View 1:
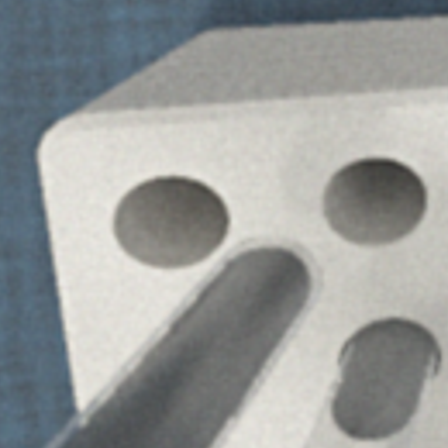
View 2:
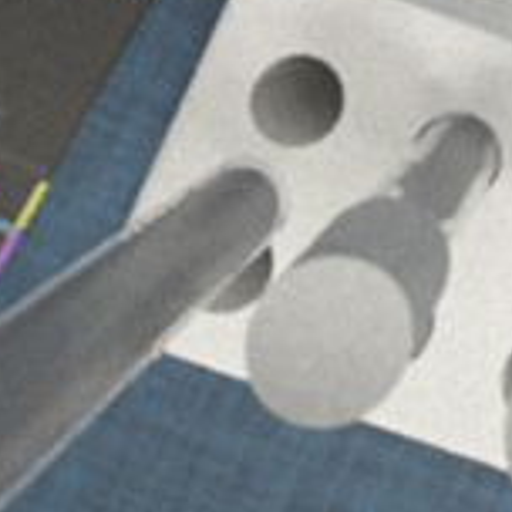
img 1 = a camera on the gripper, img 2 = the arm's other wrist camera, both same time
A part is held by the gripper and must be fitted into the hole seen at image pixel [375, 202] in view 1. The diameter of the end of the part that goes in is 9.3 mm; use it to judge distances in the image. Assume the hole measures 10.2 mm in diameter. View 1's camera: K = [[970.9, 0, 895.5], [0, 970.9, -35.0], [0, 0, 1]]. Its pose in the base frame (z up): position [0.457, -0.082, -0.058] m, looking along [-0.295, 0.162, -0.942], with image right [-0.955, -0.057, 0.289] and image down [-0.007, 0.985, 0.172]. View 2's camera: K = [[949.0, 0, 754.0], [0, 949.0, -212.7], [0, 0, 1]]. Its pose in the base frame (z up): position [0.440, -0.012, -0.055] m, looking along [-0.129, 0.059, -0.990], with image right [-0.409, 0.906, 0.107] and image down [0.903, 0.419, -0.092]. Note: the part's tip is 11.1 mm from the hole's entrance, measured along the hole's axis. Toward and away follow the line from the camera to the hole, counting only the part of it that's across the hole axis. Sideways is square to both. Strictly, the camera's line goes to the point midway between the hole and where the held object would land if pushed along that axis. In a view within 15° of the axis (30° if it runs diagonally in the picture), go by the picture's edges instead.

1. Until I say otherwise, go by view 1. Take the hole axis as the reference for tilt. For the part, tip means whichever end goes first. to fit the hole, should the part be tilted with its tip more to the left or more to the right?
left

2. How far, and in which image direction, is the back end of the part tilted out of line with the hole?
2° to the left

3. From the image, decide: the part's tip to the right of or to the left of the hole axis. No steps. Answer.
left

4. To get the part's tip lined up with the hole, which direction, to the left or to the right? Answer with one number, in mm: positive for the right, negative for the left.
4.7

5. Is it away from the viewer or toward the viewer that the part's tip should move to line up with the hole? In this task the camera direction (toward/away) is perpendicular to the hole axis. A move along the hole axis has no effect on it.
toward

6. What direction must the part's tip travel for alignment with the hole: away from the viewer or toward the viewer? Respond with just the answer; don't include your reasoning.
toward
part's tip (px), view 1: [271, 277]
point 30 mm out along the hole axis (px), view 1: [292, 357]
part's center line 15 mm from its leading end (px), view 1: [203, 366]
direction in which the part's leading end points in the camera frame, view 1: [-0.25, -0.17, 0.95]
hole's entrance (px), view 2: [297, 100]
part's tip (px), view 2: [245, 201]
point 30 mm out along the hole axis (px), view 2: [158, 189]
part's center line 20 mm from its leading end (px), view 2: [130, 297]
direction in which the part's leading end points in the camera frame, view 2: [-0.08, 0.06, 0.99]
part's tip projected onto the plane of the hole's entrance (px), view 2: [288, 167]
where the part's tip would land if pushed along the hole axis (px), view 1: [305, 227]
